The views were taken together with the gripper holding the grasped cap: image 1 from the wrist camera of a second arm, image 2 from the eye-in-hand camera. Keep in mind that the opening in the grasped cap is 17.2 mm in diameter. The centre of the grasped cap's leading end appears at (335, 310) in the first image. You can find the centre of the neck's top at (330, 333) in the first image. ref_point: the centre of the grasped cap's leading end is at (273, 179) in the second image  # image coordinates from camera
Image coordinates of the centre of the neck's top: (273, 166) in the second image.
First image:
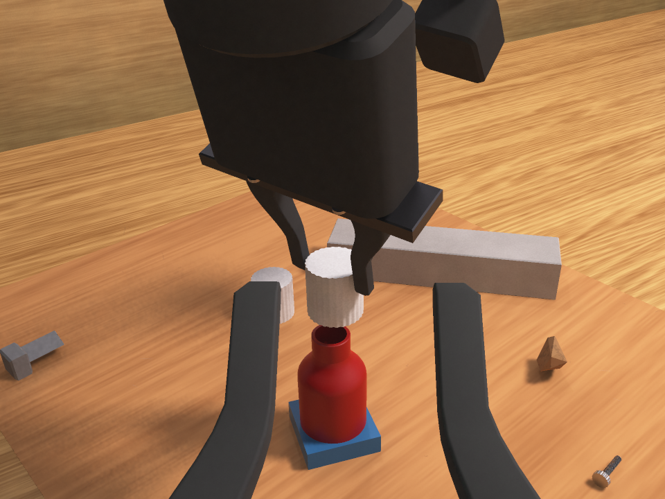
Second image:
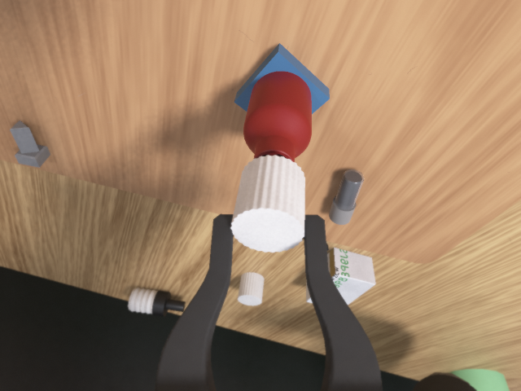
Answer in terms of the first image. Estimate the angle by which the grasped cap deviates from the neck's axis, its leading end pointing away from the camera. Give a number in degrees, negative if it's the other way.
0
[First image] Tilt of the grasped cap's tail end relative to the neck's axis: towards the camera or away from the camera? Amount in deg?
0 degrees
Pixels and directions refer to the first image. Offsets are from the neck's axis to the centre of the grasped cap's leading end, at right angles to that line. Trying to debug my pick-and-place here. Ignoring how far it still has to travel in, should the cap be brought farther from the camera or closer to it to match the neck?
Closer
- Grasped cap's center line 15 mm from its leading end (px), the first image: (334, 279)
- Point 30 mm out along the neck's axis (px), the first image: (329, 273)
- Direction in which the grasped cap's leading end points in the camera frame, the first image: [0.02, 0.85, 0.53]
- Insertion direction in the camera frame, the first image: [0.02, 0.85, 0.53]
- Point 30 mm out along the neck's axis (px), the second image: (266, 227)
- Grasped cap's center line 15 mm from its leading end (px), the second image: (269, 211)
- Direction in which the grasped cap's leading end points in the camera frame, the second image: [0.11, -0.74, 0.66]
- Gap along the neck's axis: 10.4 mm
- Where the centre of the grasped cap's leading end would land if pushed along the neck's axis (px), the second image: (275, 160)
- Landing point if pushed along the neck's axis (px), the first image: (335, 330)
